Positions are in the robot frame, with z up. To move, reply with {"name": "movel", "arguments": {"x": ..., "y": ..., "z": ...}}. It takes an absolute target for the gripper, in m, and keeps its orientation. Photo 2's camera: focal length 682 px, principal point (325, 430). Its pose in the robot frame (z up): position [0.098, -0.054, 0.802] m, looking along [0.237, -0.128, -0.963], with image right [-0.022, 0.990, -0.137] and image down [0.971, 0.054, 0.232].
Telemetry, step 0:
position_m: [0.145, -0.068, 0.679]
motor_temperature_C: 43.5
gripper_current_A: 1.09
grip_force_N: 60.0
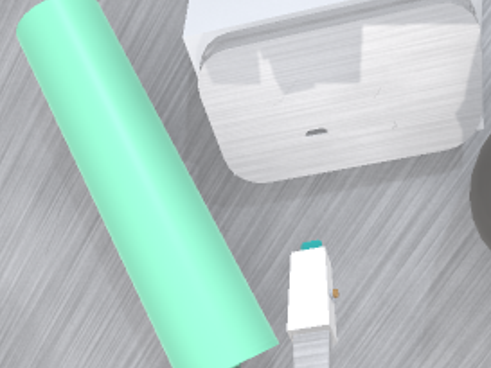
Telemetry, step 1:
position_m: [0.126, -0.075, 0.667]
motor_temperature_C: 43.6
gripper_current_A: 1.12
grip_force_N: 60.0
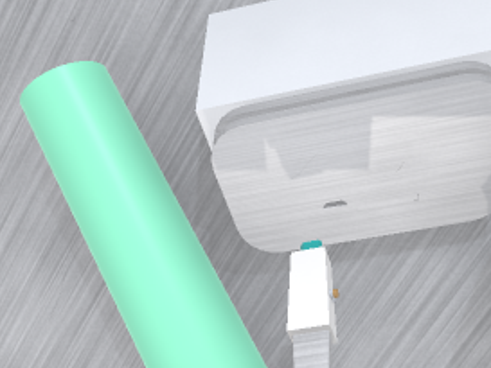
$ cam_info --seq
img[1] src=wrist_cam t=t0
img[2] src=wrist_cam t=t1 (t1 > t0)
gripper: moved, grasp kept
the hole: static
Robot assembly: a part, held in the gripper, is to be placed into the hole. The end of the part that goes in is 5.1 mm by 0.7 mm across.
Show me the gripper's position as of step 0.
[0.145, -0.068, 0.679]
